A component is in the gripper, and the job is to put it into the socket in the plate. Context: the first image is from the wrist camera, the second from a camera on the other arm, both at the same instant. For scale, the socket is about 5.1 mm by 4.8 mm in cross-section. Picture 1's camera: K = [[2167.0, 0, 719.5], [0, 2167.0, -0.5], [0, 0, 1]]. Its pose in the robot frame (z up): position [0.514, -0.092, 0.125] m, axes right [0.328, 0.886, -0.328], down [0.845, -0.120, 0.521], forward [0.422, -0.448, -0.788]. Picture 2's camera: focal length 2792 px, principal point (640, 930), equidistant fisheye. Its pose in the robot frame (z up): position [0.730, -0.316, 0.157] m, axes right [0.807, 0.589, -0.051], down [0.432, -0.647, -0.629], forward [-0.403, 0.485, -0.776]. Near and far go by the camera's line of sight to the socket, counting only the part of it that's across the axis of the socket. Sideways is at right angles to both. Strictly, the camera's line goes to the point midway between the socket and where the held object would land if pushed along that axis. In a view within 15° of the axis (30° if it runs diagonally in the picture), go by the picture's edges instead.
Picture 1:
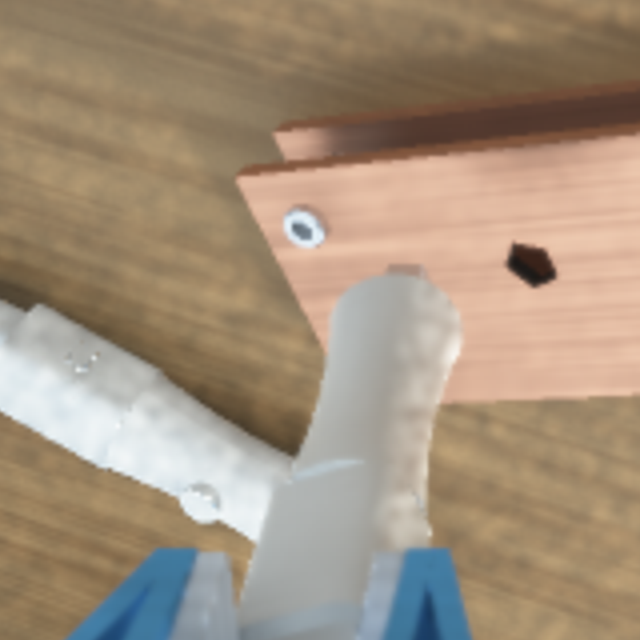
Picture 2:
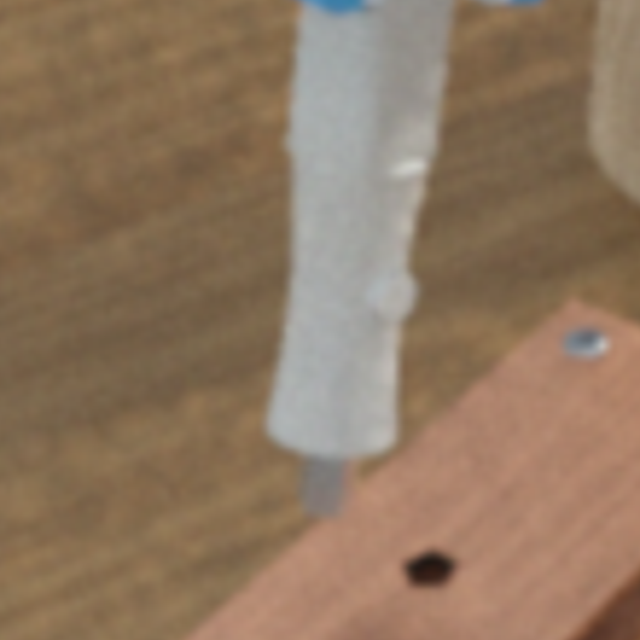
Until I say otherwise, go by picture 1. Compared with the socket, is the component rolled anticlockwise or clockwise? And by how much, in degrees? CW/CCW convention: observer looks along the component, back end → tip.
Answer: 0°
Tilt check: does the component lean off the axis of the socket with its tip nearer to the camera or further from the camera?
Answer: Further
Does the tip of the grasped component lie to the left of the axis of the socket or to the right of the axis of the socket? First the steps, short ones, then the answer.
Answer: Tip at (407, 282), socket at (531, 265)
Gap along the axis ≈ 8.8 mm
Pushed straight in, it lands at (452, 218)
Its miss has a component of 90.9 px to the left
Scale that way ≈ 11.6 px/mm
Offset = 90.9 / 11.6 = 7.8 mm
So: Left
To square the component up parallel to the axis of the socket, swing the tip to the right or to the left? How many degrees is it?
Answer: Right, 12°
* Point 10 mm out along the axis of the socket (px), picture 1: (483, 339)
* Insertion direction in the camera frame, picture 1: [0.33, -0.52, 0.79]
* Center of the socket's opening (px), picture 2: (429, 568)
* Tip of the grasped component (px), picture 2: (324, 506)
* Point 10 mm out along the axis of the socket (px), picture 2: (416, 481)
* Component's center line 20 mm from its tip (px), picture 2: (347, 280)
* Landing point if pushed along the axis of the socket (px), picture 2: (338, 583)
